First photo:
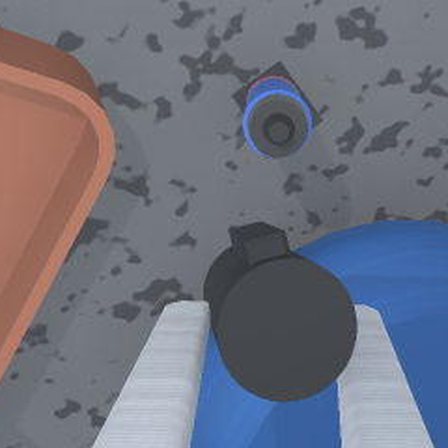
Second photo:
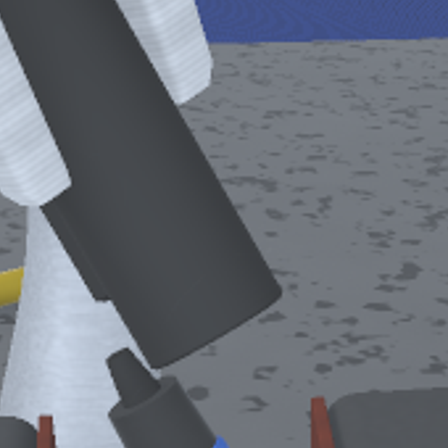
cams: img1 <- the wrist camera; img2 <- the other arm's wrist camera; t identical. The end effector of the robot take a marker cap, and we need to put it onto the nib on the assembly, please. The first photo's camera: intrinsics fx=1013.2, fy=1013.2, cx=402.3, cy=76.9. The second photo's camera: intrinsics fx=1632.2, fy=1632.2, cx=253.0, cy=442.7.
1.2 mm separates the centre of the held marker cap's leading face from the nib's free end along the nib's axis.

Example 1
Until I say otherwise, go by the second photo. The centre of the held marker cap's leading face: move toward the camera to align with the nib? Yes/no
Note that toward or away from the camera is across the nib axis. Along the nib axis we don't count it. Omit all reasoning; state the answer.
no

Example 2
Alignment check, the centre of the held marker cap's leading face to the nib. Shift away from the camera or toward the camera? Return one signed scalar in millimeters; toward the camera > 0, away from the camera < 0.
-17.9

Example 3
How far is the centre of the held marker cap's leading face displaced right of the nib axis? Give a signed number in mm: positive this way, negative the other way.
8.8

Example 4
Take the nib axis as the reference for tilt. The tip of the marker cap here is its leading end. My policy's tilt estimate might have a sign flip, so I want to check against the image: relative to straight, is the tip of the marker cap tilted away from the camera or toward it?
The tip is tilted toward the camera.

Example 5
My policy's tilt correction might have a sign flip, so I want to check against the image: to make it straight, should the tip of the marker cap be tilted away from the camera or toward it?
The tip should be tilted away from the camera.

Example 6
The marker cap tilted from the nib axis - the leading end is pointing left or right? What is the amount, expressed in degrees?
0°

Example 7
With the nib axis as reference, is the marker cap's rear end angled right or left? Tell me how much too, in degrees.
0°
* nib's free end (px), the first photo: [279, 132]
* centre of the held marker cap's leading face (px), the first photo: [255, 291]
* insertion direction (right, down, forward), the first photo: [-0.14, -0.04, 0.99]
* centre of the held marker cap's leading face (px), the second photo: [218, 332]
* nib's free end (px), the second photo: [117, 354]
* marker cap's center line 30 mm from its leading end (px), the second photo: [33, 15]
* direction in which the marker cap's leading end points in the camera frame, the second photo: [0.50, 0.85, 0.14]
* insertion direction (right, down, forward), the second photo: [0.48, 0.83, 0.30]
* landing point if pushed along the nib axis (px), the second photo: [225, 344]
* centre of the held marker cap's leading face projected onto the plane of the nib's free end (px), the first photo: [255, 288]

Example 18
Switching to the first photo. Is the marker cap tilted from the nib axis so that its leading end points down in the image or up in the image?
down

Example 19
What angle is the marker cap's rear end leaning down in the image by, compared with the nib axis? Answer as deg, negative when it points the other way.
-8

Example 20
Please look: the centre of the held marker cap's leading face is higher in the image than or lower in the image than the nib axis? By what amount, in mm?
lower, 19.7 mm
